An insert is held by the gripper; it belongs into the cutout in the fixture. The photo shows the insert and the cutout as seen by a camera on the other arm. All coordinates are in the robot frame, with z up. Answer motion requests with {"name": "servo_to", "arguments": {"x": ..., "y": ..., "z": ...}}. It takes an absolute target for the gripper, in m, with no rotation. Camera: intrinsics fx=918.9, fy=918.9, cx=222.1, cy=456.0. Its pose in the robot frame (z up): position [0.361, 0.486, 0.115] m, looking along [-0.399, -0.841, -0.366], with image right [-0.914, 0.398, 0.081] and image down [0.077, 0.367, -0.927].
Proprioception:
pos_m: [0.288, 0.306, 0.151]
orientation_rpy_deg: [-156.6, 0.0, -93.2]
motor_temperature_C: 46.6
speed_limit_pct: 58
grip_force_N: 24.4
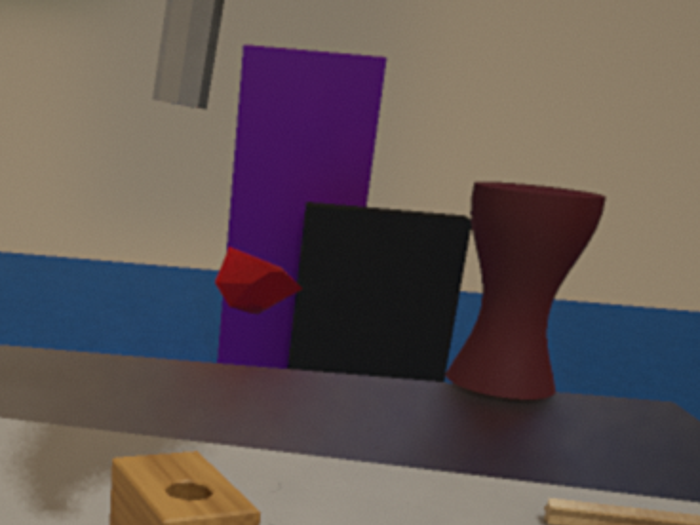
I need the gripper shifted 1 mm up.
{"name": "servo_to", "arguments": {"x": 0.288, "y": 0.306, "z": 0.152}}
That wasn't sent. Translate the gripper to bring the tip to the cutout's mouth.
{"name": "servo_to", "arguments": {"x": 0.282, "y": 0.311, "z": 0.070}}
